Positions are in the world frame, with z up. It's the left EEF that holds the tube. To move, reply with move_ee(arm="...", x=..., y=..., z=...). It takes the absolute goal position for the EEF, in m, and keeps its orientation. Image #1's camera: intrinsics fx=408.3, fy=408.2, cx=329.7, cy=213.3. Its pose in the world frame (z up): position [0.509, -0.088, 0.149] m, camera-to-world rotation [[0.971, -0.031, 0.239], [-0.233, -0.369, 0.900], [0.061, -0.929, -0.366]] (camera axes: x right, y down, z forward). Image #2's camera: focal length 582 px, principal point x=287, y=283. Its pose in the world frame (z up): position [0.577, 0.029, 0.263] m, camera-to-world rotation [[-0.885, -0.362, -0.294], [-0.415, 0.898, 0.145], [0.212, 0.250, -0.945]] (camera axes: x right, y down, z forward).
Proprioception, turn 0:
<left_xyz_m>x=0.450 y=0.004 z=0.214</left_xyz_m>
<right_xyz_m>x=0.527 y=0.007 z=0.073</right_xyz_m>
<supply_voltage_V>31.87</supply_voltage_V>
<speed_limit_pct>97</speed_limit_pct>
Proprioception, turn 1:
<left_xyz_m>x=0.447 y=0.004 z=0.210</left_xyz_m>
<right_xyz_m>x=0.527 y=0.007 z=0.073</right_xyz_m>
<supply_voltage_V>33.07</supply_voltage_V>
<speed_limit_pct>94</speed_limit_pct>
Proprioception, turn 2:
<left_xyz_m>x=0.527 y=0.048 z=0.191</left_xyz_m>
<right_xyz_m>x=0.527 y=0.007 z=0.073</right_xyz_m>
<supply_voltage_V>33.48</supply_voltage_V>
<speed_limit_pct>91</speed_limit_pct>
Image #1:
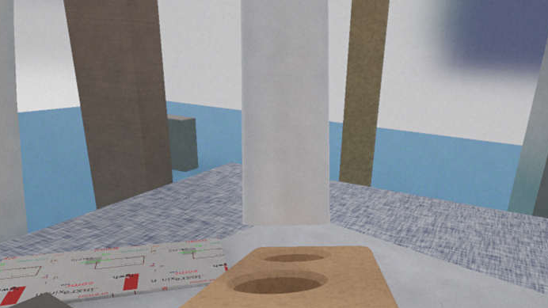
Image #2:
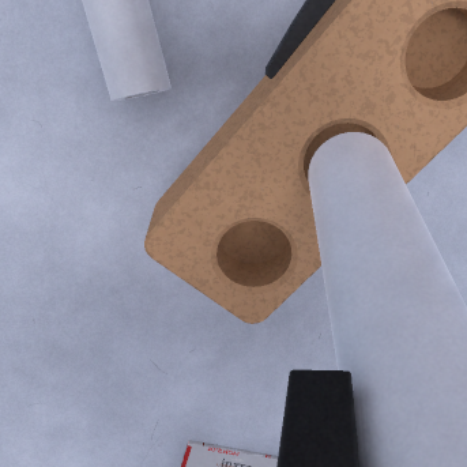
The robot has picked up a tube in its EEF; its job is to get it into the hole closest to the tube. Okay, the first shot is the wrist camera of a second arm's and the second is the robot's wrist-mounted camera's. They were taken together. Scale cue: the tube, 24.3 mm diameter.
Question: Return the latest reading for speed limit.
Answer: 91%
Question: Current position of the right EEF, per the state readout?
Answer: x=0.527 y=0.007 z=0.073
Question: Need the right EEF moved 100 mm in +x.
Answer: move_ee(arm="right", x=0.627, y=0.007, z=0.073)
